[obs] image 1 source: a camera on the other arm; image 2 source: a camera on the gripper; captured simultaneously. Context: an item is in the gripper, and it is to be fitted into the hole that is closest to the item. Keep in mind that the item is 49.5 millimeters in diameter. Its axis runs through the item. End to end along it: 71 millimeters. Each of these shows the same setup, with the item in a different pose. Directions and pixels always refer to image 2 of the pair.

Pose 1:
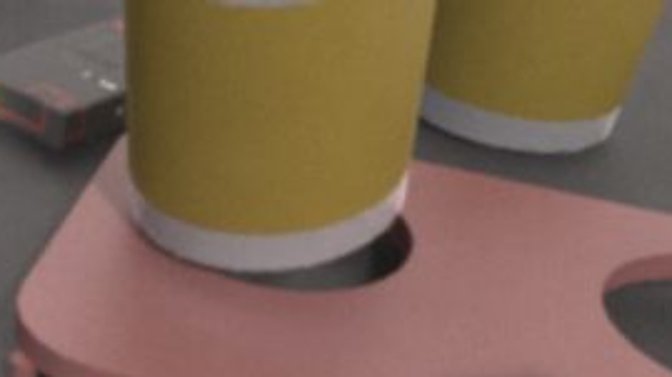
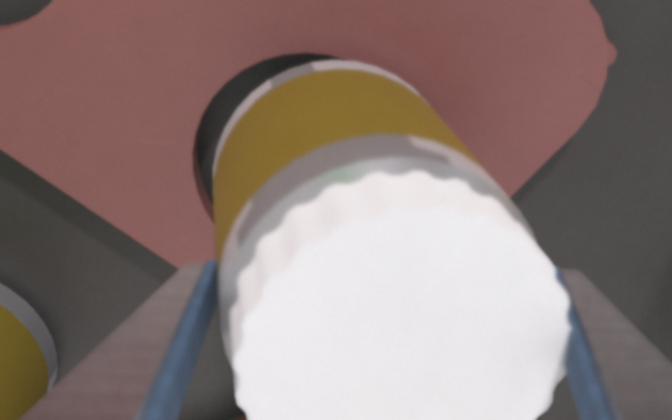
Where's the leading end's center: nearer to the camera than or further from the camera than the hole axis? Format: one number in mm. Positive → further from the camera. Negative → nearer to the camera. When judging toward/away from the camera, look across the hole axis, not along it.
-2.2
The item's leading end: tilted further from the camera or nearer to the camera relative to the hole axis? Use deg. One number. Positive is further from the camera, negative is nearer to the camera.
4.0
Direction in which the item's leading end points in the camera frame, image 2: [-0.19, -0.51, 0.84]

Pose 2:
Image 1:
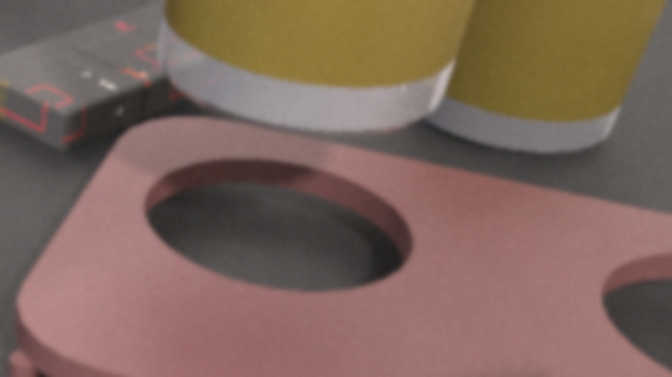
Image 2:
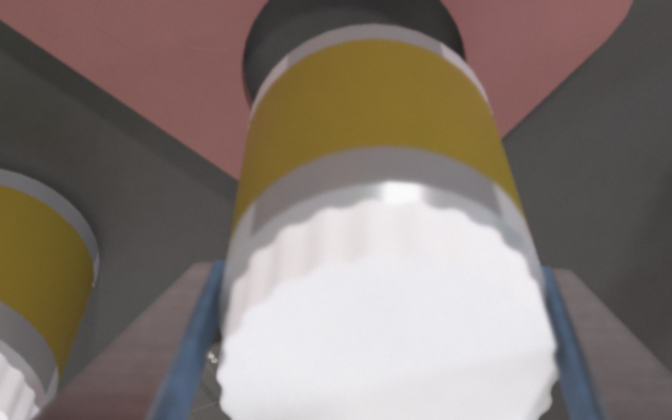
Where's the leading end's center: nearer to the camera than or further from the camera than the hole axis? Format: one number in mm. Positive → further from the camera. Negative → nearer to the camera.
1.4
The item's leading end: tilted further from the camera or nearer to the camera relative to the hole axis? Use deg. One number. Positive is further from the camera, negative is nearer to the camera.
0.0
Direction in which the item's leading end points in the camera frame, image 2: [-0.04, -0.65, 0.76]

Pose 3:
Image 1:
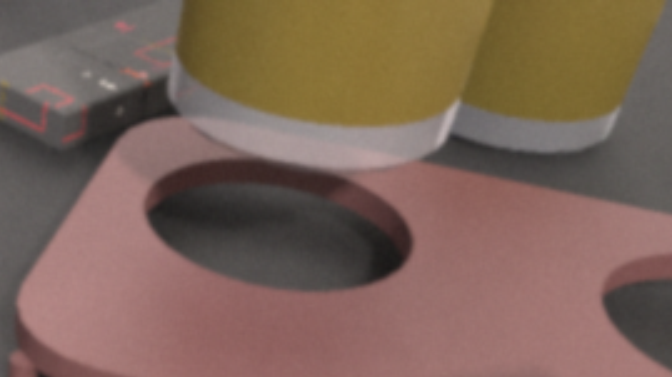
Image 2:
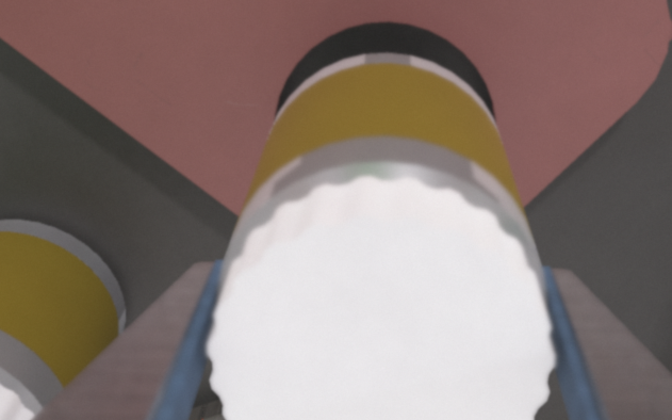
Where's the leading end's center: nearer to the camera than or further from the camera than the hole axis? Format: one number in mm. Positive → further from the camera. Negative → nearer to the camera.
0.0
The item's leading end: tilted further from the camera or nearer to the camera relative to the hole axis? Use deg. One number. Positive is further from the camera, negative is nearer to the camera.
0.0
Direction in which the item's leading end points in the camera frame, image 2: [0.02, -0.54, 0.84]

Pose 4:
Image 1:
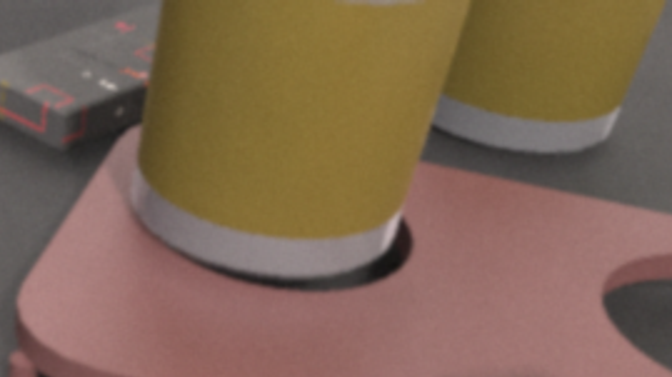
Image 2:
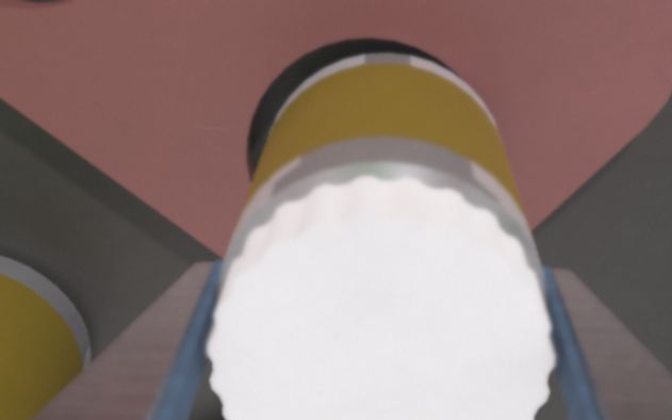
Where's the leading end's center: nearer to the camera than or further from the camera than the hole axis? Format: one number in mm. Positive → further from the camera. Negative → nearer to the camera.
1.4
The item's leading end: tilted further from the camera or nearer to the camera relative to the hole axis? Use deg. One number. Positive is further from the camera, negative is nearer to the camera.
0.0
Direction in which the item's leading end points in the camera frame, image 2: [0.02, -0.54, 0.84]
